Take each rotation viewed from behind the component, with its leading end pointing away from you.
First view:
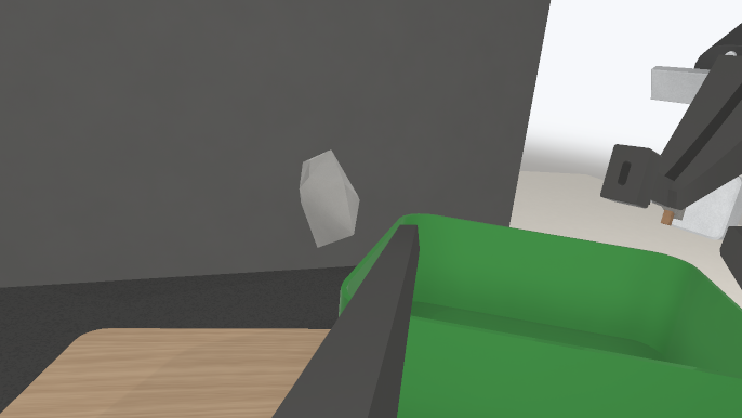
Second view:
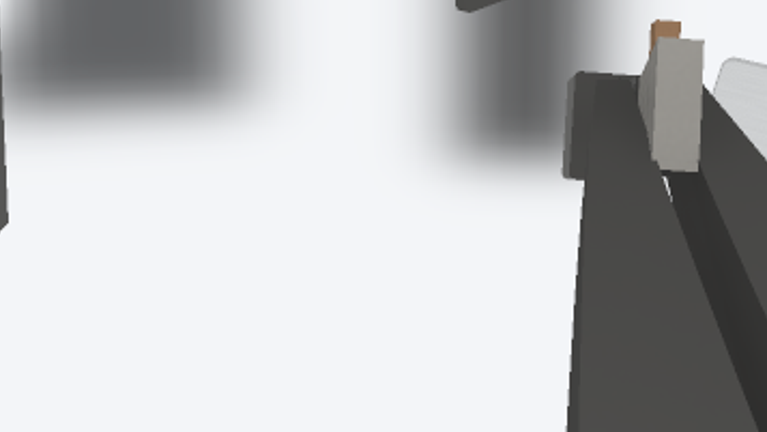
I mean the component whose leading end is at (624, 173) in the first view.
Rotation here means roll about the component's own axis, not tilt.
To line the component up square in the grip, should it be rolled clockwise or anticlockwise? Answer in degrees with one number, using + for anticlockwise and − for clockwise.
4
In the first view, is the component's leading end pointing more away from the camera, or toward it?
Toward
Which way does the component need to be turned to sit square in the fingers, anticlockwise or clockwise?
Anticlockwise
